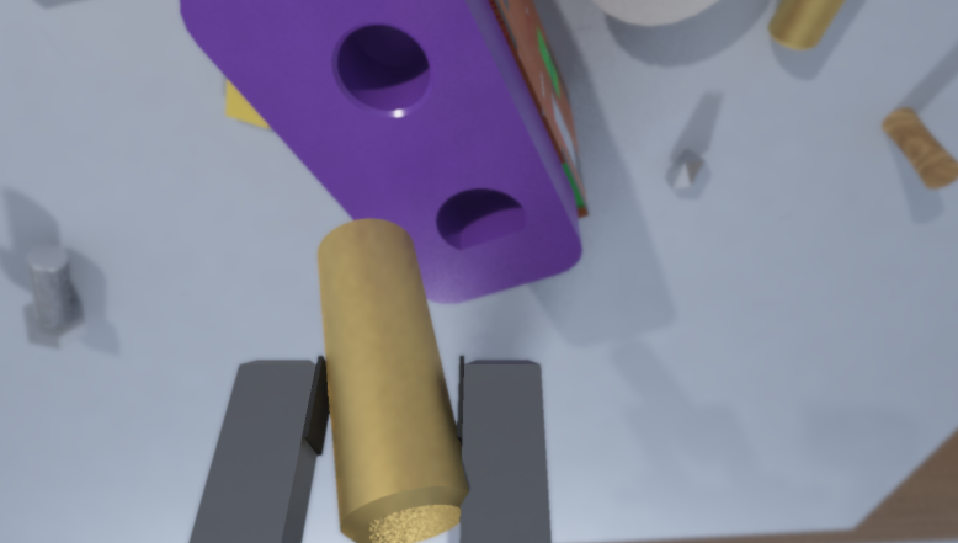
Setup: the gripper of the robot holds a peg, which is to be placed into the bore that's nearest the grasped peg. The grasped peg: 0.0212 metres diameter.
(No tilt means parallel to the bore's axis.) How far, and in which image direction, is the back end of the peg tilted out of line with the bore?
14° to the right
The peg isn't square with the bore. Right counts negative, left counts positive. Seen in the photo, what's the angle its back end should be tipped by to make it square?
14°
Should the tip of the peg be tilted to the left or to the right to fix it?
The tip should be tilted to the right.
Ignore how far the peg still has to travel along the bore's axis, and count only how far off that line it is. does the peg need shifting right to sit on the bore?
no
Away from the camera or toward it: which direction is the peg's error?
Away from the camera.
